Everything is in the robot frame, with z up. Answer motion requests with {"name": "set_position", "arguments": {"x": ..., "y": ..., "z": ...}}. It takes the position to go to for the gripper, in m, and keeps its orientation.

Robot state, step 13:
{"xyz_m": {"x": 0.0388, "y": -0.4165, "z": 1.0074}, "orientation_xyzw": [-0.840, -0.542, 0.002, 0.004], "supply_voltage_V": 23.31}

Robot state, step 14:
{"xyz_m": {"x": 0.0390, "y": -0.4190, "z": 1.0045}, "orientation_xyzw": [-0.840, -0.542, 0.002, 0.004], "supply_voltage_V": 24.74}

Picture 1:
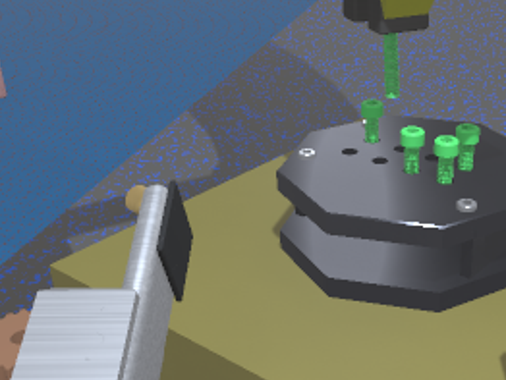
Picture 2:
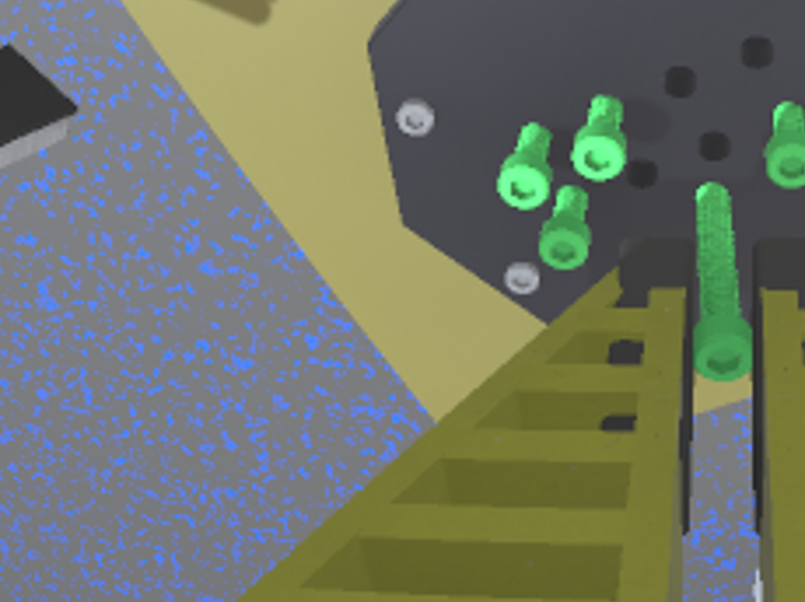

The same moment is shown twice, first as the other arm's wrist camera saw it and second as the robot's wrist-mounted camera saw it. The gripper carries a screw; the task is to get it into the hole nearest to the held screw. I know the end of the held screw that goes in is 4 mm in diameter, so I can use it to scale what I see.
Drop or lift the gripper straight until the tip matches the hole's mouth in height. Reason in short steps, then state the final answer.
Now at {"x": 0.0390, "y": -0.4190, "z": 1.0045}
Move by {"x": 0.0000, "y": 0.0000, "z": -0.0160}
x: 0.0390 + 0.0000 = 0.0390
y: -0.4190 + 0.0000 = -0.4190
z: 1.0045 - 0.0160 = 0.9885
Answer: {"name": "set_position", "arguments": {"x": 0.0390, "y": -0.4190, "z": 0.9885}}

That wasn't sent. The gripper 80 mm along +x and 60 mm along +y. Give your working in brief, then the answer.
Now at {"x": 0.0390, "y": -0.4190, "z": 1.0045}
Move by {"x": 0.0800, "y": 0.0600, "z": 0.0000}
x: 0.0390 + 0.0800 = 0.1190
y: -0.4190 + 0.0600 = -0.3590
z: 1.0045 + 0.0000 = 1.0045
Answer: {"name": "set_position", "arguments": {"x": 0.1190, "y": -0.3590, "z": 1.0045}}

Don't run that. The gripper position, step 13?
{"x": 0.0388, "y": -0.4165, "z": 1.0074}
